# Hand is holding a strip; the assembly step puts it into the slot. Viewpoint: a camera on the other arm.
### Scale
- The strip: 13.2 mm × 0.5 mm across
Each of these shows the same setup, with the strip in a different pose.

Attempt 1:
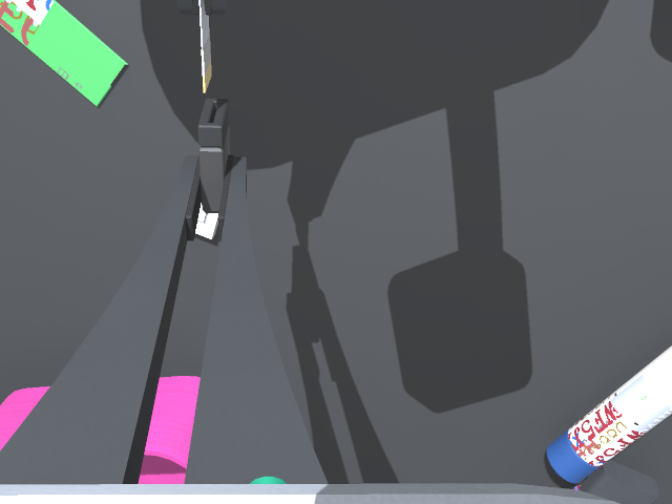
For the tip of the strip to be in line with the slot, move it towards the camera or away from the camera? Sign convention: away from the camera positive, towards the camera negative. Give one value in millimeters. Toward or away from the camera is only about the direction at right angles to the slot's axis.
-2.9
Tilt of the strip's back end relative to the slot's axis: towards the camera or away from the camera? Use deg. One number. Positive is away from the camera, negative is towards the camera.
1
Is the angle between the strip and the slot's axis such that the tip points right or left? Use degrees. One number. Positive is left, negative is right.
0
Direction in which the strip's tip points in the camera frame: [-0.05, 0.85, 0.52]

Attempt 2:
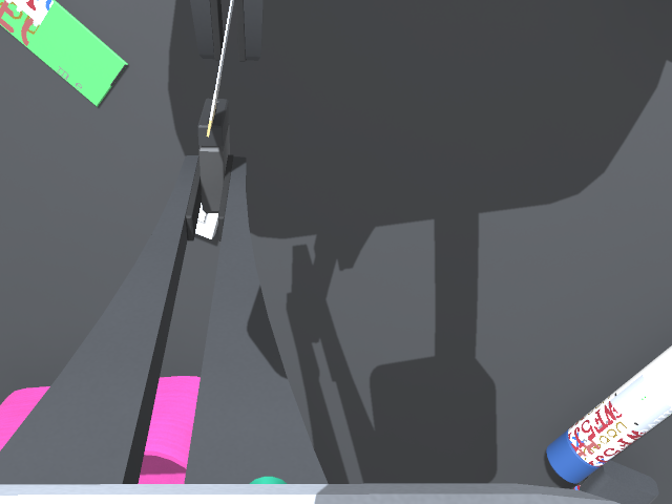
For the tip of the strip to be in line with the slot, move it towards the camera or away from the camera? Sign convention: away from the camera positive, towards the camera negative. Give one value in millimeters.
9.4
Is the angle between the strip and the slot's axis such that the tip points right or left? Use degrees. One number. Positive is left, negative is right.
11
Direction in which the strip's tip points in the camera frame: [-0.25, 0.83, 0.51]
